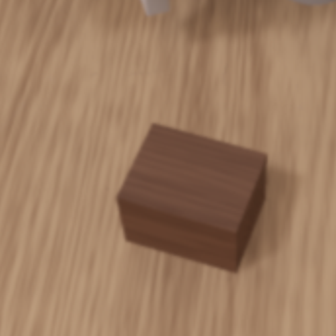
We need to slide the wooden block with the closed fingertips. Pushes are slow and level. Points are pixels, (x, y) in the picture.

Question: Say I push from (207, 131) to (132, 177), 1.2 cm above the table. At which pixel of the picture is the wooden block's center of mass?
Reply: (194, 198)

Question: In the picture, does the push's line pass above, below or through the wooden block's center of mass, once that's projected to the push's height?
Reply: Above it

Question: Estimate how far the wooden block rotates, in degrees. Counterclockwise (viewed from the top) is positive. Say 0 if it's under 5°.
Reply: 39
